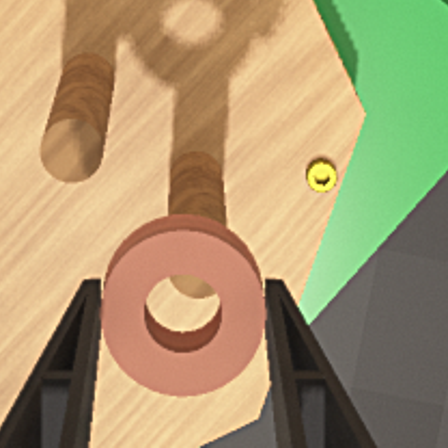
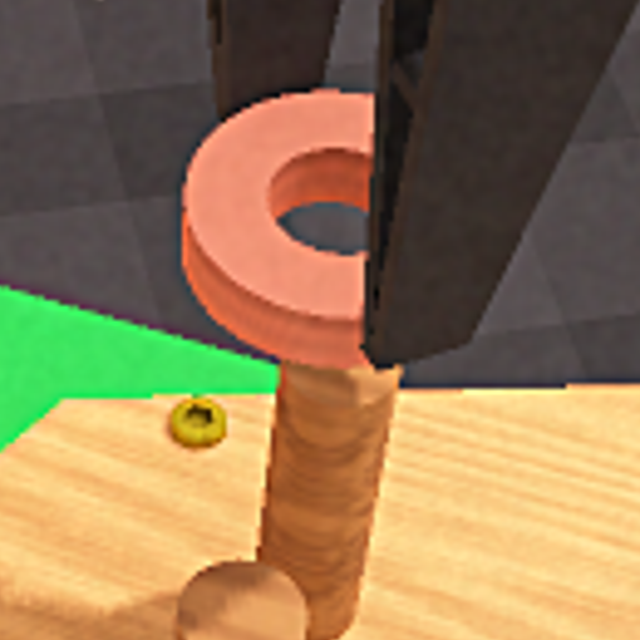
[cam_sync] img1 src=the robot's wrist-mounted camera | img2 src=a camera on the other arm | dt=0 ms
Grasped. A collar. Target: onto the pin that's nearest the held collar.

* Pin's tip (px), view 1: [198, 266]
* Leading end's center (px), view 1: [183, 293]
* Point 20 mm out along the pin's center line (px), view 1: [201, 334]
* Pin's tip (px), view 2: [341, 360]
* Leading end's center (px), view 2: [332, 254]
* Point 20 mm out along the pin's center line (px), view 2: [368, 181]
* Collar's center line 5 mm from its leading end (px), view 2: [339, 206]
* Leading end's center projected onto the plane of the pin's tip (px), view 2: [312, 395]
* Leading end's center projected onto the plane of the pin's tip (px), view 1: [182, 242]

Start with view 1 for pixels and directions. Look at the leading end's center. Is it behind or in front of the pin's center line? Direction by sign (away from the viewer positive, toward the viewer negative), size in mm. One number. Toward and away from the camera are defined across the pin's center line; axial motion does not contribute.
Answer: -4

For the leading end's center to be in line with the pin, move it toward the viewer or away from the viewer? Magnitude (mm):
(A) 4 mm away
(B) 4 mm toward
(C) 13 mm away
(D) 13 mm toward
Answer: A

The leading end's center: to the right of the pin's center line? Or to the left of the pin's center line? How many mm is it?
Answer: 2 mm left

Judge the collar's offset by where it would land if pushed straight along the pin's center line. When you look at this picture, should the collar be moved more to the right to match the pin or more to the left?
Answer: right
